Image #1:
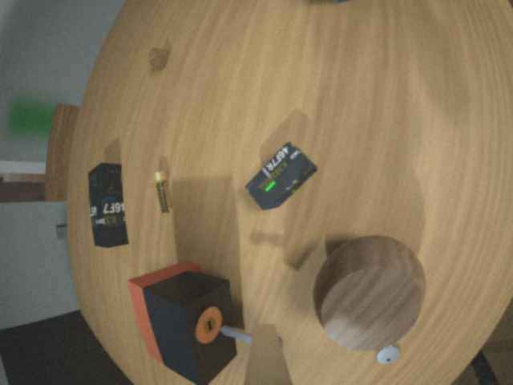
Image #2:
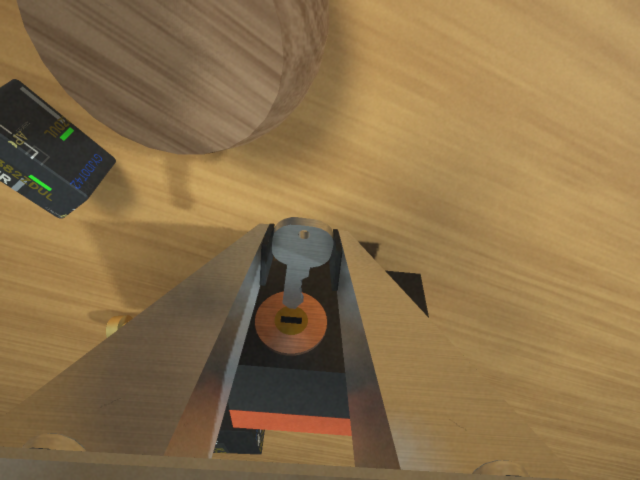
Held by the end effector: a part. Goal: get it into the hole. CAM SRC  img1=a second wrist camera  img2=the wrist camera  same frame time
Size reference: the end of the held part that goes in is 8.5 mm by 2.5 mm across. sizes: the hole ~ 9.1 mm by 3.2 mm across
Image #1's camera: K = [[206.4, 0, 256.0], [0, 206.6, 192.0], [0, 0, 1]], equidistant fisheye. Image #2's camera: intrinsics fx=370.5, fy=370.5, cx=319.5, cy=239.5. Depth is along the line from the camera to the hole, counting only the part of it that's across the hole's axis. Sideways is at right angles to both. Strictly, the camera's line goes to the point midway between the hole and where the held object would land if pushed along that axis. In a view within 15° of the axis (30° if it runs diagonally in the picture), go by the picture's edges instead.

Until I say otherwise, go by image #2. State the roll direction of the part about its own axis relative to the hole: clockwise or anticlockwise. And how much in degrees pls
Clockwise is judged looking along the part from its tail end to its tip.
0.6° anticlockwise
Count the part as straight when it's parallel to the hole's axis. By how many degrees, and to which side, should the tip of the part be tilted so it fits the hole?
3.0° to the right
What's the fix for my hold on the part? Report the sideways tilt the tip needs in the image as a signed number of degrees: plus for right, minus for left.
3.0°
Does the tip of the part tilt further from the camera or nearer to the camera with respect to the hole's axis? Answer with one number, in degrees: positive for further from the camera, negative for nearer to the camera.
0.7
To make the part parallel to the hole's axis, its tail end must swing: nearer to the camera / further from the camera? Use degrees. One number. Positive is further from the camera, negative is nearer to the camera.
0.7
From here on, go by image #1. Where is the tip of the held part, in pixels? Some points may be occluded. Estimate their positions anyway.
(220, 328)
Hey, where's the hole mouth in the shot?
(209, 325)
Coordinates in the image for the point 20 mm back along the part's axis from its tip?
(244, 337)
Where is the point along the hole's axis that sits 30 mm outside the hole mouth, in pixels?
(244, 336)
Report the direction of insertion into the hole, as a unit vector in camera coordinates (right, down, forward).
[-0.90, 0.04, 0.44]
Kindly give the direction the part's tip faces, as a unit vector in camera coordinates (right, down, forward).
[-0.89, -0.01, 0.45]
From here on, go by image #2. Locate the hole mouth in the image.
(291, 320)
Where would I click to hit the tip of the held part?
(292, 305)
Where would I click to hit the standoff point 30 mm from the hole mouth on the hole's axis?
(294, 276)
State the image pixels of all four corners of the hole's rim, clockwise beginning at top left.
(281, 315), (302, 317), (301, 324), (280, 322)
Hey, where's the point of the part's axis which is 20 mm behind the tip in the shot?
(297, 276)
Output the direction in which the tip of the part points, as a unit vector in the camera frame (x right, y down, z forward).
[-0.14, 0.68, 0.72]
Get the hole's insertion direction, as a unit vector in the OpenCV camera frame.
[-0.09, 0.70, 0.71]
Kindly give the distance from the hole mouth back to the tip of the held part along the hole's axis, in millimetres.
9.8
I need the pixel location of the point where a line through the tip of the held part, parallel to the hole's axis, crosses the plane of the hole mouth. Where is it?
(291, 318)
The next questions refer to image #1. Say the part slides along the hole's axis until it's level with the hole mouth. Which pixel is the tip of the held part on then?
(210, 325)
